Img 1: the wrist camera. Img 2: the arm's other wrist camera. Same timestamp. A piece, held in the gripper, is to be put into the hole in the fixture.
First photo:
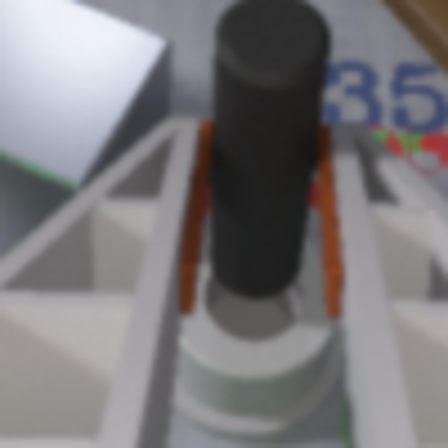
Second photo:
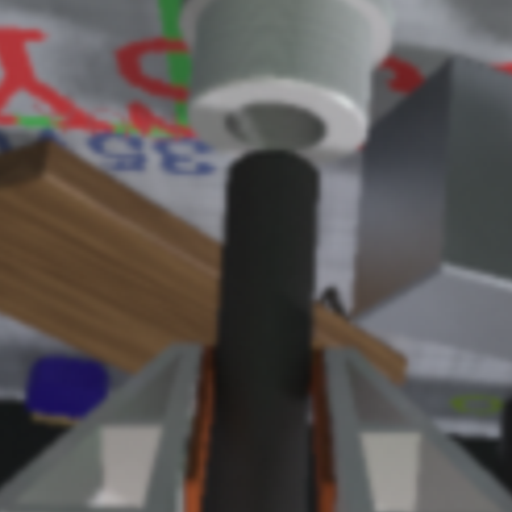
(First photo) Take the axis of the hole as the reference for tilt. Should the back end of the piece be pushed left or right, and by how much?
Right, 2.0°
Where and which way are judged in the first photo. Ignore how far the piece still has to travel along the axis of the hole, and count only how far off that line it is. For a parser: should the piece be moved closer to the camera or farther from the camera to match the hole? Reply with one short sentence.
It should be moved closer to the camera.
